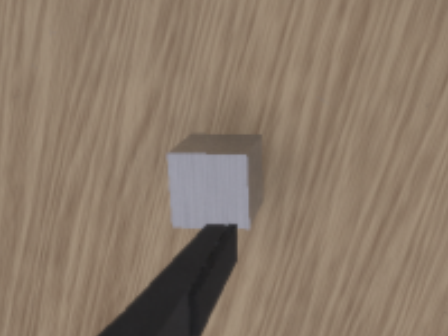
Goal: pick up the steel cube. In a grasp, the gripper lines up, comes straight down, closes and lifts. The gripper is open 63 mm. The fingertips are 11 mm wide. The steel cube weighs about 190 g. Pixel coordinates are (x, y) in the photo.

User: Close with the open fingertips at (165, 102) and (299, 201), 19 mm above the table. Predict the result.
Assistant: It slips out as the fingers close.
